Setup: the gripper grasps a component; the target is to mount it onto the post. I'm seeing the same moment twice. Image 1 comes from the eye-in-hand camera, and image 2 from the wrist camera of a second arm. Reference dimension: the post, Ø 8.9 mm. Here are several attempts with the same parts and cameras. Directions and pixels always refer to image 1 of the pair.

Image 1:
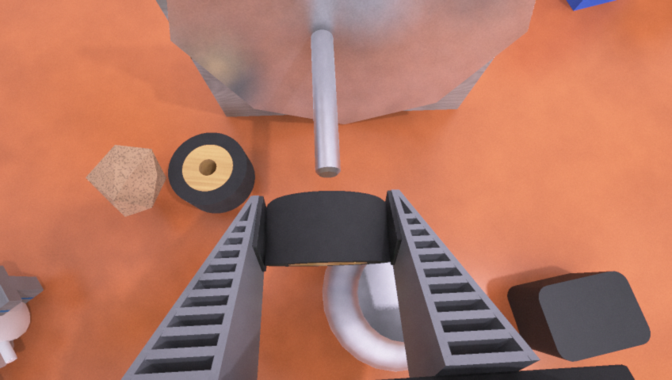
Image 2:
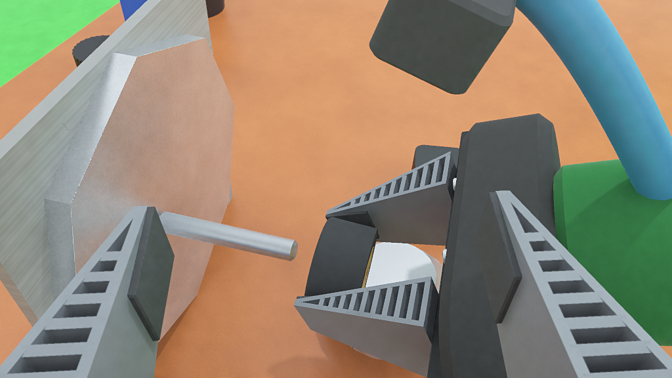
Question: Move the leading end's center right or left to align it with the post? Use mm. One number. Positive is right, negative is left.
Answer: 1.0
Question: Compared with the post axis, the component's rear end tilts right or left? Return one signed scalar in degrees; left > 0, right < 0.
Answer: 1.2
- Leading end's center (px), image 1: (326, 205)
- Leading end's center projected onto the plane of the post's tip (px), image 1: (325, 179)
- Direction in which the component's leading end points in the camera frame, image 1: [-0.03, -0.96, 0.26]

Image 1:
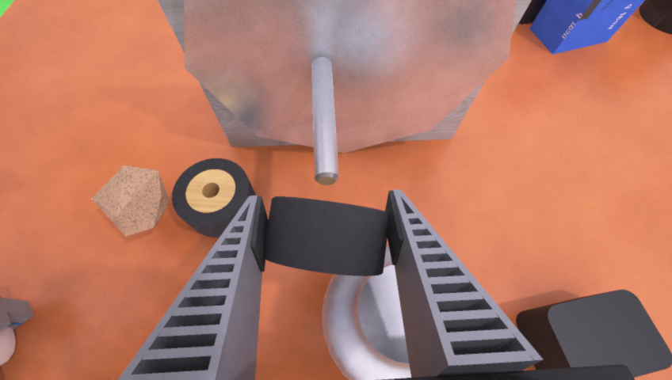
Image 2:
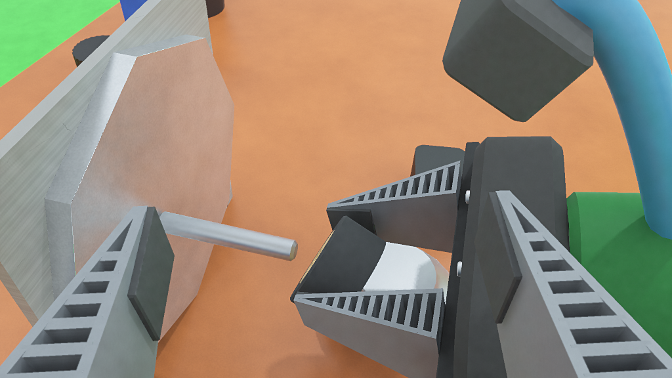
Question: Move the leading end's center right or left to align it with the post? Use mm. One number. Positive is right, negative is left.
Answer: -1.1
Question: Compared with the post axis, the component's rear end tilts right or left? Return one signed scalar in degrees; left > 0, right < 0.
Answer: 10.6
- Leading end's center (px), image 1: (331, 205)
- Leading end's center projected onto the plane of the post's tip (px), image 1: (330, 183)
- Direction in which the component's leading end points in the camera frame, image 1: [0.14, -0.99, 0.11]

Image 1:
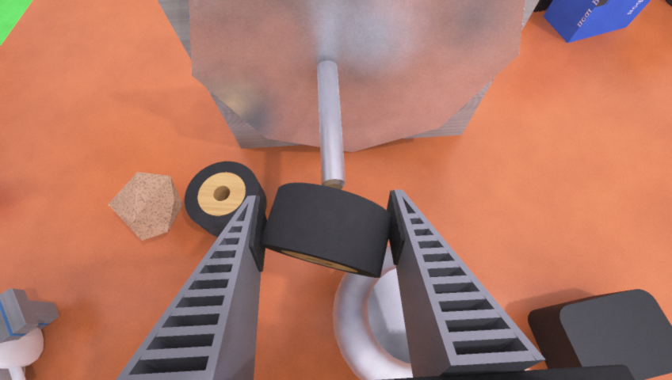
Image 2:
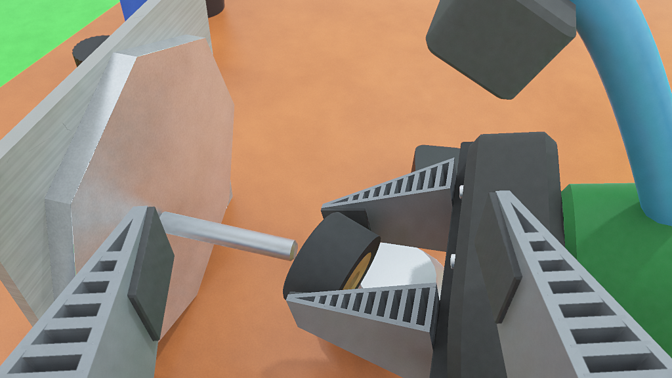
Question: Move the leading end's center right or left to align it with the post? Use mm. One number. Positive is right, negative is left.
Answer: 0.0
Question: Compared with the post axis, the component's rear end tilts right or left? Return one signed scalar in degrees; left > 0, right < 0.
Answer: 17.9
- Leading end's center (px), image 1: (334, 205)
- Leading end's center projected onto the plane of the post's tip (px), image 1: (333, 187)
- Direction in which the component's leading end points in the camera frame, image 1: [0.25, -0.92, 0.29]

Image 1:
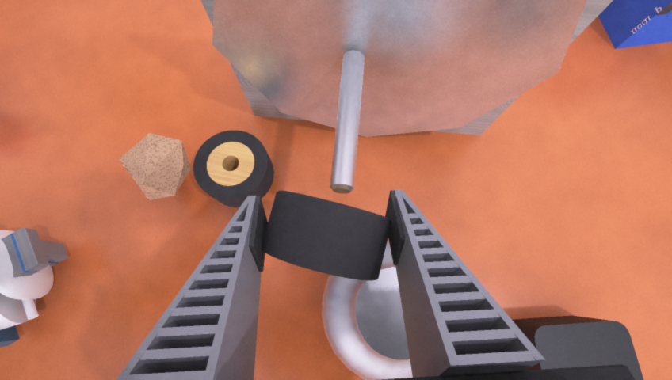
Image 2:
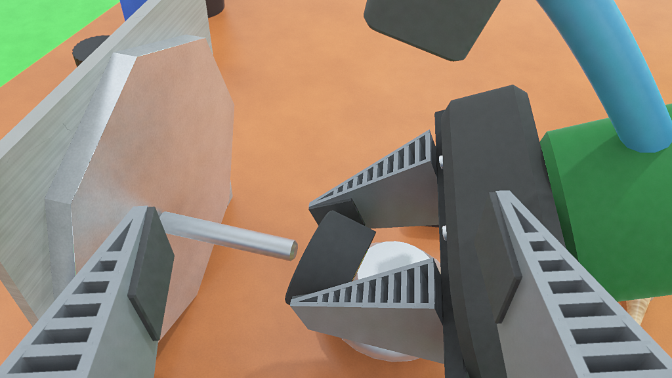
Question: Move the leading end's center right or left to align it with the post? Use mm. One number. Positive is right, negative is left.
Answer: 2.1
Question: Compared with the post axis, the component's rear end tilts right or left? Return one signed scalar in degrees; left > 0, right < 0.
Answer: 9.1
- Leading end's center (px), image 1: (334, 205)
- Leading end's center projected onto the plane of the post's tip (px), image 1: (336, 189)
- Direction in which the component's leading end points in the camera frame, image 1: [0.25, -0.96, 0.09]

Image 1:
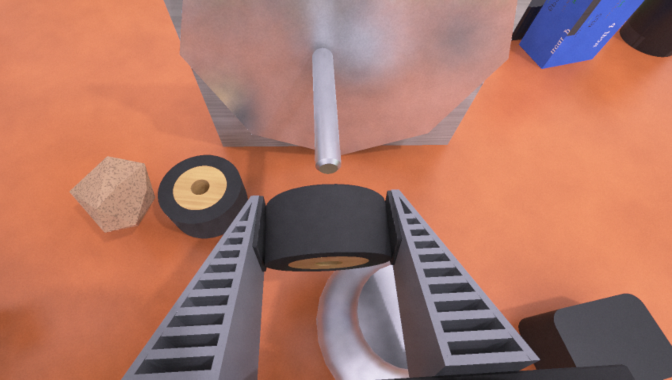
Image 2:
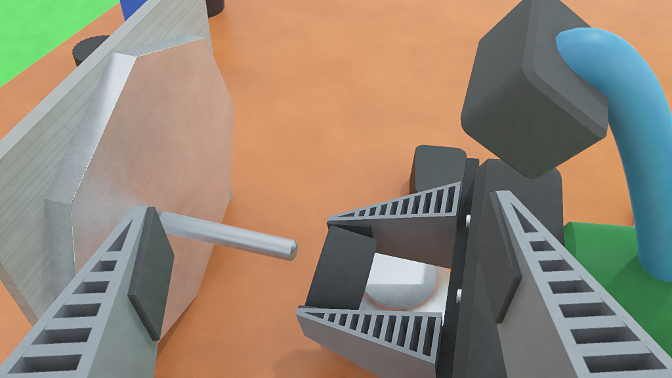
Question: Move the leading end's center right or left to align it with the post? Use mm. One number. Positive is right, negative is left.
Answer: 1.5
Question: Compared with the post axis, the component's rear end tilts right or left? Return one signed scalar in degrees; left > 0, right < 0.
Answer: 0.0
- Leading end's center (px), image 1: (326, 205)
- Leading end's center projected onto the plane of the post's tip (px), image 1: (325, 184)
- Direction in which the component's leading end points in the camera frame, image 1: [-0.06, -0.93, 0.36]
